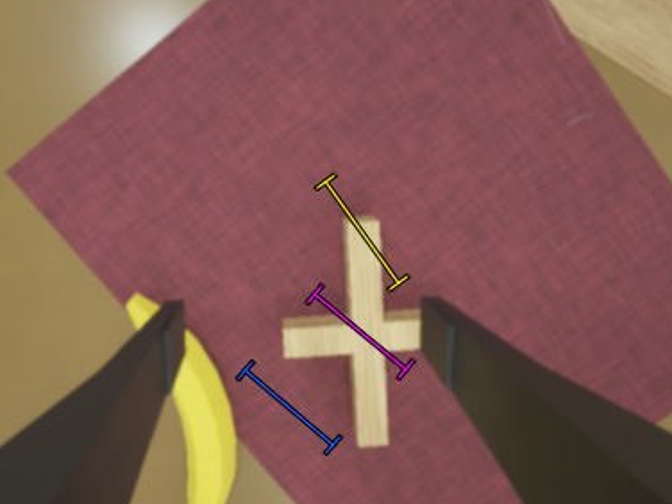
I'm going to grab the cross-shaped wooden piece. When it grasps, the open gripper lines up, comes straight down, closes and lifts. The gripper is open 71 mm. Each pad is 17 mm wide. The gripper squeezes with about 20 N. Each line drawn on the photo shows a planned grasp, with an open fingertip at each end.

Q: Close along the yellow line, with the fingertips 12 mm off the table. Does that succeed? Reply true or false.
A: false
